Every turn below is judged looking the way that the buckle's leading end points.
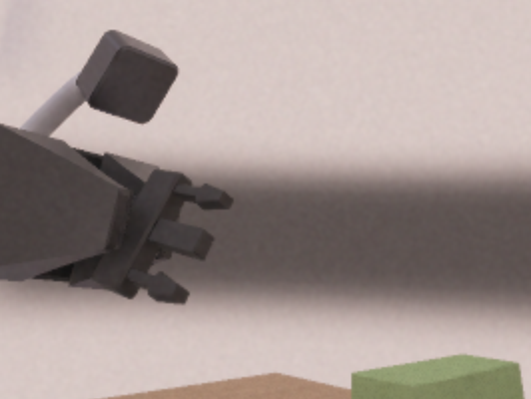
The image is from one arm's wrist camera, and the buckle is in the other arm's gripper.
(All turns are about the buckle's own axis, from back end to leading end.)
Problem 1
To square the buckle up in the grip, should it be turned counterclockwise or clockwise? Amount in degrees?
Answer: clockwise, 20°
